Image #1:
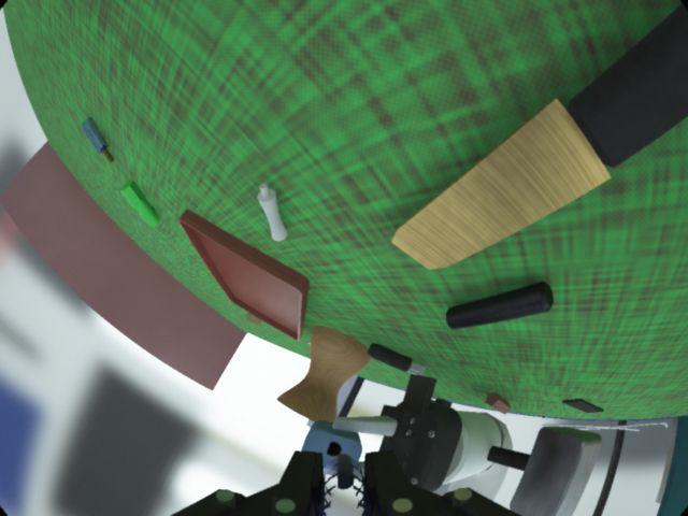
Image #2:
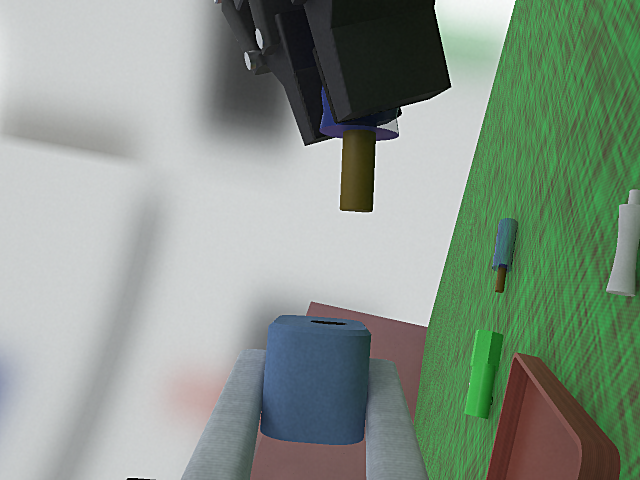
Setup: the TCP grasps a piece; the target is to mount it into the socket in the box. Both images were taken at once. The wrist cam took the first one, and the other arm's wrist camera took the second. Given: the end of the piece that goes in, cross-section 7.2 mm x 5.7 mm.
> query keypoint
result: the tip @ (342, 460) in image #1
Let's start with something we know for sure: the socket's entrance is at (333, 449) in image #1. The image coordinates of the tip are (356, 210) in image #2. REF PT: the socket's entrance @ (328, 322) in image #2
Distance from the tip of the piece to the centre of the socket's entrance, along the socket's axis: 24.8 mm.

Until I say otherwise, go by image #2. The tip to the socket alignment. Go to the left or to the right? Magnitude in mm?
4 mm left
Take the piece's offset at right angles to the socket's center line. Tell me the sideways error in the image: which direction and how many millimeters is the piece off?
Right, 4 mm
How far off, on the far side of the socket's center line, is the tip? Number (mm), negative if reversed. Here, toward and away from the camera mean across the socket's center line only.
-3
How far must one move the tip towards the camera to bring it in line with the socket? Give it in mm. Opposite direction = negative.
-3
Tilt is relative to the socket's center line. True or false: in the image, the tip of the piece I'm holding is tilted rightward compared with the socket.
True
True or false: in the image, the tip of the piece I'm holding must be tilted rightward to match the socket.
False
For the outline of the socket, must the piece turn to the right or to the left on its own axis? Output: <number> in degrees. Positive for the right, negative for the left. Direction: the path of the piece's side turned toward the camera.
-18.1
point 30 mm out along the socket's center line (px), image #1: (330, 470)
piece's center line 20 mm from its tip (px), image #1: (343, 481)
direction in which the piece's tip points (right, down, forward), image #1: [-0.01, 0.37, 0.93]
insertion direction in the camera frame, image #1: [-0.01, 0.40, 0.92]
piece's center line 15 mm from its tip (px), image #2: (359, 142)
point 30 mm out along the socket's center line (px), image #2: (338, 188)
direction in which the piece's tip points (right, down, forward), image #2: [-0.04, 1.00, -0.04]
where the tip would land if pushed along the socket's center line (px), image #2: (347, 325)
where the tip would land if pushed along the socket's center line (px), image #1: (342, 444)
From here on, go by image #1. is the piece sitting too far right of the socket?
yes
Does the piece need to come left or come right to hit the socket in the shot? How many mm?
Left, 5 mm
